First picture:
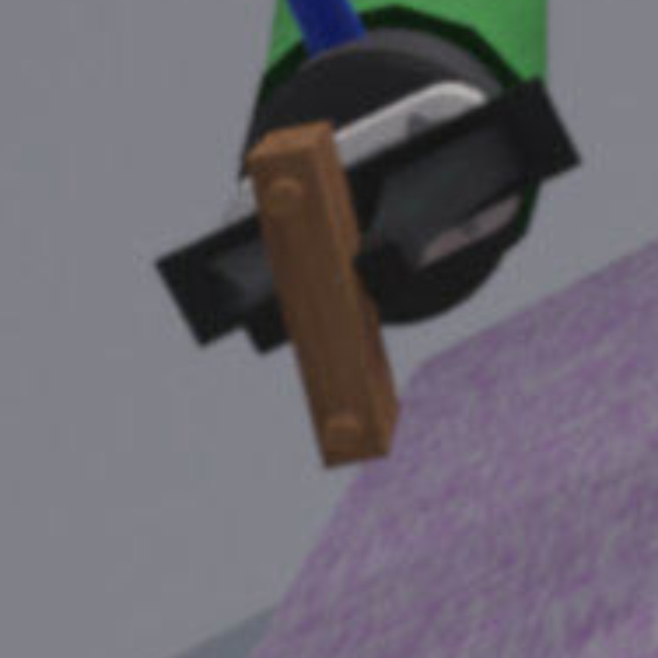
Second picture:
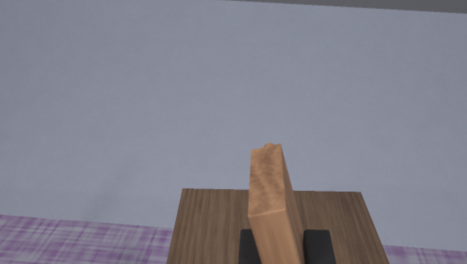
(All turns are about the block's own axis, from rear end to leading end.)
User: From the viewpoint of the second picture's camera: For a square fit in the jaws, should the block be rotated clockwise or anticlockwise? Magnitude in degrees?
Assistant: 14° clockwise
